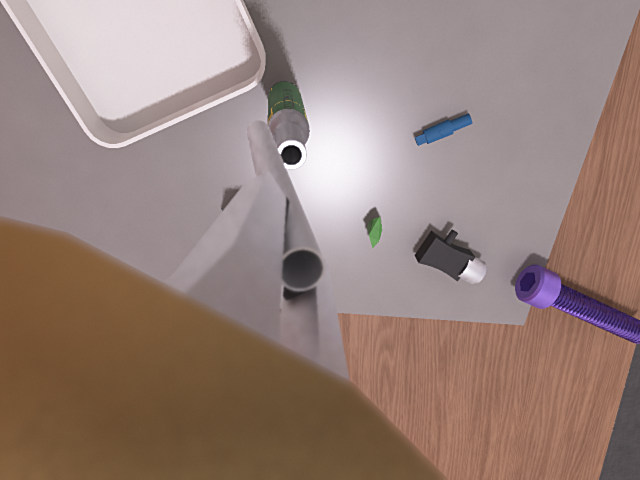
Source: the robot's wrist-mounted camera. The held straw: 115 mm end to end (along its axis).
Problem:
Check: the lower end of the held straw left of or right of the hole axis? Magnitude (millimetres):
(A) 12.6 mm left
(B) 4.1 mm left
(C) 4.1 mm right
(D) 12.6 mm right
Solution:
A
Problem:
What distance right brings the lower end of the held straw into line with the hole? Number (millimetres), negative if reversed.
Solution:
12.6
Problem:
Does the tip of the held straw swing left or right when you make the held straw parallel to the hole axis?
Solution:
right
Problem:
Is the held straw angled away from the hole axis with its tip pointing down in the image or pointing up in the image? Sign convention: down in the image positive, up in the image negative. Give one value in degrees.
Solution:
2
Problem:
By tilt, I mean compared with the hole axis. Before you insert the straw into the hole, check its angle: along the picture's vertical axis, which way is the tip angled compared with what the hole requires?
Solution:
Down
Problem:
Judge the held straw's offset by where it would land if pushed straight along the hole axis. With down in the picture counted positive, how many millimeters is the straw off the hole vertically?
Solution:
-16.3 mm
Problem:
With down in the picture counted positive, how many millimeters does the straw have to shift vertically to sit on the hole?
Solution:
16.3 mm
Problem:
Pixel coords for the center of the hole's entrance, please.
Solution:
(291, 155)
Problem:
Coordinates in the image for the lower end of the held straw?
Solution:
(258, 132)
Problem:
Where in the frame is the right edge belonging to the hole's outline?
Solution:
(302, 154)
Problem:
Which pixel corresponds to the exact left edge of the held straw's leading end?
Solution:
(246, 132)
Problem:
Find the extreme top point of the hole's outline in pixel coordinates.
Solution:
(291, 144)
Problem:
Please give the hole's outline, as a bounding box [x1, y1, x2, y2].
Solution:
[280, 144, 302, 165]
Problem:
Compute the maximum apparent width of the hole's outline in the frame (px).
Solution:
22 px
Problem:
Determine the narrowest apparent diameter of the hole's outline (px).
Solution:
21 px
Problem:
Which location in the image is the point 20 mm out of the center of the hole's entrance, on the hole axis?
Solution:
(293, 169)
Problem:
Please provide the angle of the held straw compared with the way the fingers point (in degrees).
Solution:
11°
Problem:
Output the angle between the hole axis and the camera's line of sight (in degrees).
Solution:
17°
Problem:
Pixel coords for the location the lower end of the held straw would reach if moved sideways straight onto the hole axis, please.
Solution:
(293, 173)
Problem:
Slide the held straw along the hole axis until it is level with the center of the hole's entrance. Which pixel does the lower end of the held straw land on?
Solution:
(259, 117)
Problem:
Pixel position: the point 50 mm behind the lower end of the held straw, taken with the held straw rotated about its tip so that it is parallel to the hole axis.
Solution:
(254, 175)
